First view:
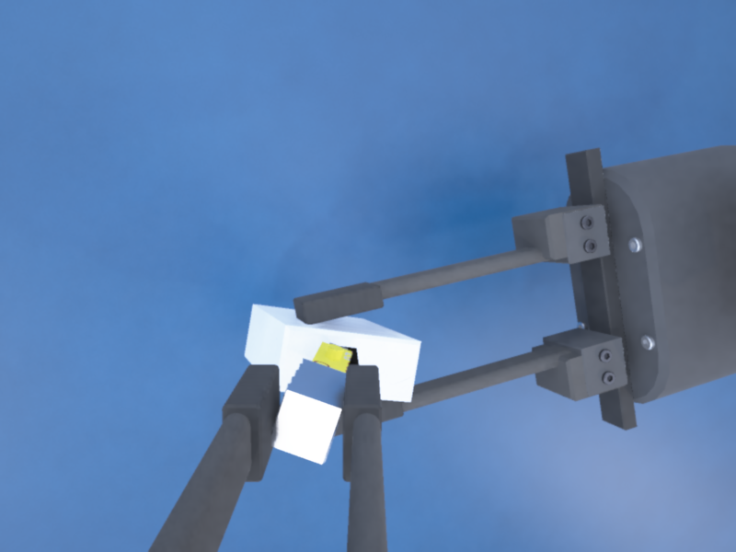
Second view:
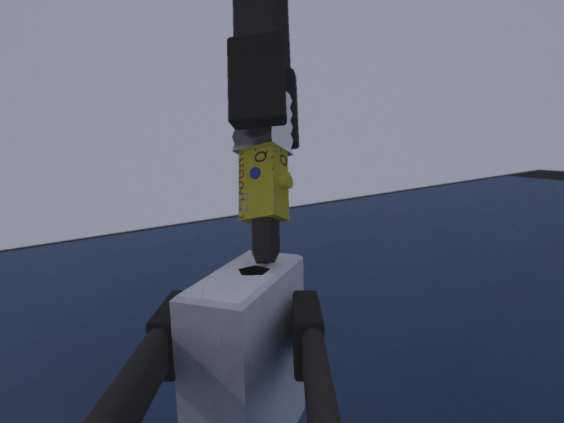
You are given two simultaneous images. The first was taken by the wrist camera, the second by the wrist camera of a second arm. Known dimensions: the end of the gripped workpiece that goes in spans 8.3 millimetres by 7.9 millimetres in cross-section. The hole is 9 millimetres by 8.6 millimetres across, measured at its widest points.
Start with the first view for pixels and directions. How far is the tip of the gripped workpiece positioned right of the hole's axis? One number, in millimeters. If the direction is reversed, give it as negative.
-3

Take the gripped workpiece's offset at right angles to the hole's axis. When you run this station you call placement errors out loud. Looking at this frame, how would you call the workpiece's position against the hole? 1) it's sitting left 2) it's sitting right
1

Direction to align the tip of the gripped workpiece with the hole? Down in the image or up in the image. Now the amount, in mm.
Down, 2 mm

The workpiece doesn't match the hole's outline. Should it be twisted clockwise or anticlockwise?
anticlockwise

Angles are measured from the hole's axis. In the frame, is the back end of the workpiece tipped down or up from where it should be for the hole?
down

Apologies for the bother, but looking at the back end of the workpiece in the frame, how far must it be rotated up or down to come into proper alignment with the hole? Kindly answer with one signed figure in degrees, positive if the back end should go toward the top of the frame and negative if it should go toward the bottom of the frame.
+5°

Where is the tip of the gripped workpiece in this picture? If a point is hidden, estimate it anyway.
[336, 353]

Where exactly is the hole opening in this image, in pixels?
[346, 359]

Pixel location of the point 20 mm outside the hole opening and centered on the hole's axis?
[370, 374]

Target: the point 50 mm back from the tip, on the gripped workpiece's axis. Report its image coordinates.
[306, 422]

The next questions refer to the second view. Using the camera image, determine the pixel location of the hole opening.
[253, 270]

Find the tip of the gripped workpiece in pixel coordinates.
[264, 262]

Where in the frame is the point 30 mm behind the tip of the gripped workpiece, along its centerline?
[263, 161]

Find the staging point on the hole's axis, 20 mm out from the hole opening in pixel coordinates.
[251, 198]

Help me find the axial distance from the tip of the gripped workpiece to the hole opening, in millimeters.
1 mm

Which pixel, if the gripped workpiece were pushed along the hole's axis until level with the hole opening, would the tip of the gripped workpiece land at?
[264, 266]

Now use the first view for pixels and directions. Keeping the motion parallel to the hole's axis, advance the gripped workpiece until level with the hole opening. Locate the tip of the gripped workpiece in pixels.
[334, 352]

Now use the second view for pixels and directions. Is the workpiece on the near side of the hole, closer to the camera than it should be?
No

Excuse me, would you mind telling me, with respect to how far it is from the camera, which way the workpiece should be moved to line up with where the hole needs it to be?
Nearer the camera

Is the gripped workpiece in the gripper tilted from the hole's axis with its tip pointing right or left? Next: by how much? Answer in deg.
Left, 1 deg
